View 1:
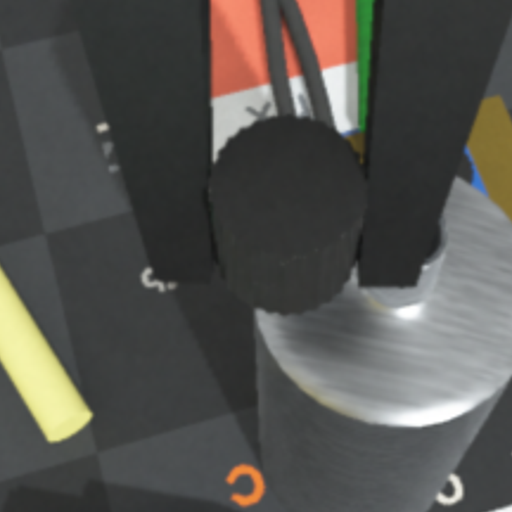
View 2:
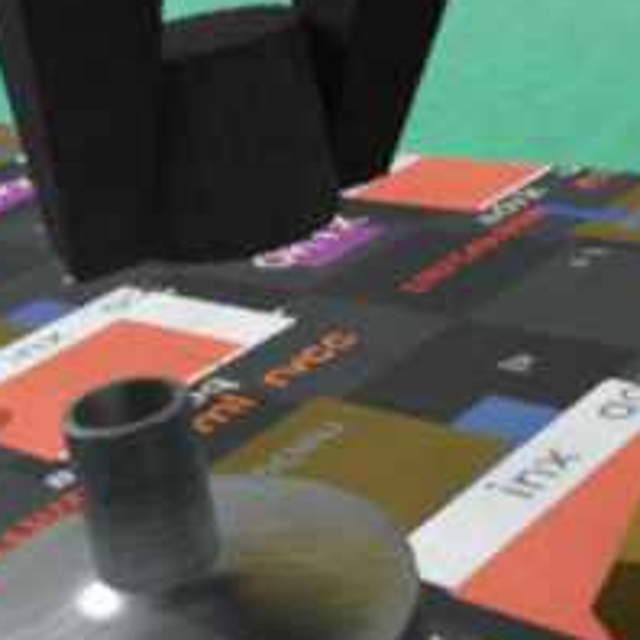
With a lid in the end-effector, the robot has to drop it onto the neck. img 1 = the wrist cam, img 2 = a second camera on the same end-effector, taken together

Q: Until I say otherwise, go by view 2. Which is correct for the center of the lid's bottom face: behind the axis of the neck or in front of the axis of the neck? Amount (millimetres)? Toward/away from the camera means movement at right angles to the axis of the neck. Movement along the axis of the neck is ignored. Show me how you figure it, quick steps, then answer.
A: View 2: lower end at (242,226), neck at (123,403)
View 1: lower end at (285,249), neck at (408,232)
Let g be the gap along the axis, d the offset away from view 2's camera, and s the offset to the right in view 2
s ≈ 12.1 mm
In view 2 it looks 11.6 mm out along the axis: 0.92 g + 0.4 d - 0.02 s = 11.6
In view 1 it looks -5.4 mm out along the axis: 0.44 g - 0.89 d + 0.1 s = -5.4
Solving: g = 7.9 mm, d = 11.4 mm
Final answer: 11.4 mm behind
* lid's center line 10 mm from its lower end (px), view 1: (287,211)
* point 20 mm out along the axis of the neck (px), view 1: (428,155)
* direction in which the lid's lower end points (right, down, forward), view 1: [-0.01, 0.44, 0.90]
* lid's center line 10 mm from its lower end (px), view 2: (217,110)
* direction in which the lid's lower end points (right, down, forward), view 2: [0.20, 0.95, 0.26]
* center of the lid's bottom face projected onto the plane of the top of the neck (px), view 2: (260,315)
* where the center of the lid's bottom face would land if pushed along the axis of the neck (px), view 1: (285,276)
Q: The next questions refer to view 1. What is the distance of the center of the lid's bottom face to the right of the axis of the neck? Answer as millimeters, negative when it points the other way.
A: -14.4
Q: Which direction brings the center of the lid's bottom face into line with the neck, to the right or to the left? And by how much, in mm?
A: 14.4 mm right
